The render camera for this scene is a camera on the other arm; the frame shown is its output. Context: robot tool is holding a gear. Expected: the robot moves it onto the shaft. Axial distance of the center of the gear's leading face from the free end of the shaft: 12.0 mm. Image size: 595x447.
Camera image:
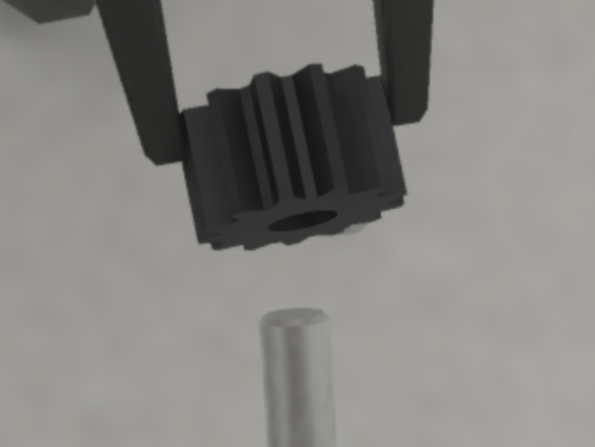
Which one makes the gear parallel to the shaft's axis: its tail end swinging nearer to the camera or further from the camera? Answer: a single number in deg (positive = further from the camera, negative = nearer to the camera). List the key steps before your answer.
If it were straight, the gear would be seen about 84° from end-on
It's seen about 102° from end-on
Its tail end leans 102 - 84 = 18° further from the camera, so its leading end points nearer to the camera
=> -18

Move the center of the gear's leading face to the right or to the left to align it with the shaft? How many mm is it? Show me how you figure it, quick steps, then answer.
Leading end at [302, 221], shaft at [294, 313]
Gap along the axis ≈ 12.0 mm
Pushed straight on, it lands at [307, 302]
Its miss has a component of 13.9 px to the right
Scale that way ≈ 6.89 px/mm
Offset = 13.9 / 6.89 = 2.0 mm
=> 2.0 mm left

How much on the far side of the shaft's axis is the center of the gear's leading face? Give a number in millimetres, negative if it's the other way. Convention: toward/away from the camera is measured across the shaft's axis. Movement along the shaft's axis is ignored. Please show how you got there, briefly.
Leading end at [302, 221], shaft at [294, 313]
Gap along the axis ≈ 12.0 mm
Pushed straight on, it lands at [307, 302]
Its miss has a component of 9.8 px further from the camera
Scale that way ≈ 1.2 px/mm
Offset = 9.8 / 1.2 = 8.2 mm
=> +8.2

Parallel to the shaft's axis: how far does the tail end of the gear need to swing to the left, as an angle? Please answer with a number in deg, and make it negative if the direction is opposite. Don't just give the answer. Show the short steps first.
Leading end at [302, 221]
10 mm back along its center line: [288, 154]
If it were straight, that would be at [298, 150]
The difference has a component of 10.0 px to the left
At about 6.91 px/mm, that's 10.0 / 6.91 = 1.4 mm
Its tail end leans asin(1.4 / 10) = 8° that way, so its leading end points to the right
=> -8
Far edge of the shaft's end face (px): [293, 308]
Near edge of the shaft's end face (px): [294, 318]
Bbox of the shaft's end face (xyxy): [264, 308, 323, 319]
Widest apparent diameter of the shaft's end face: 59 px
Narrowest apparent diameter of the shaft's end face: 11 px
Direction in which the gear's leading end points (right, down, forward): [0.20, 0.98, -0.05]
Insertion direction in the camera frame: [0.06, 0.96, 0.27]
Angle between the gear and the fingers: 24°
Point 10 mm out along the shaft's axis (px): [289, 242]
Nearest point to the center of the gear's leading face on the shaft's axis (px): [288, 227]
